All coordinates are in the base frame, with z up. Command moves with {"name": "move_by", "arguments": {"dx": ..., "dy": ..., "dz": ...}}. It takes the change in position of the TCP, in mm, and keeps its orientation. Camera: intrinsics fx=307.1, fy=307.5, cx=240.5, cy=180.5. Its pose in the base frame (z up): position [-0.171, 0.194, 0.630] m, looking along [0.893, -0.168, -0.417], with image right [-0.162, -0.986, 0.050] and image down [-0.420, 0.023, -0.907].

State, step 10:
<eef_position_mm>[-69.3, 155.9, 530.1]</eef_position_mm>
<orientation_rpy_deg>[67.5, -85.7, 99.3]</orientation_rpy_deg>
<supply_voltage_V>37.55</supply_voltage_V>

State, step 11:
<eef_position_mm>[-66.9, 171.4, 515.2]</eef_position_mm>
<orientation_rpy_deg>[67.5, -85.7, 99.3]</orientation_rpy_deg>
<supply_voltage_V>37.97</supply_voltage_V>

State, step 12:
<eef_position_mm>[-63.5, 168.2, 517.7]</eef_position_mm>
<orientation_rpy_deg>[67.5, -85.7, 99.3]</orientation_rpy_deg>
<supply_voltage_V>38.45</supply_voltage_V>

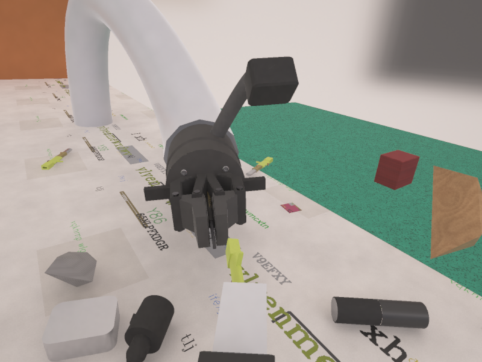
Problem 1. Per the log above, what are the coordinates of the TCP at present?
[-63.5, 168.2, 517.7]
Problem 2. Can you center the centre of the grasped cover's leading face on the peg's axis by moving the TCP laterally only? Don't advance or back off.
{"name": "move_by", "arguments": {"dx": 0.0, "dy": 10.4, "dz": -0.9}}
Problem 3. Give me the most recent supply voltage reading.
38.45 V
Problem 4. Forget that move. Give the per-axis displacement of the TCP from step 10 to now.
[5.8, 12.3, -12.4]
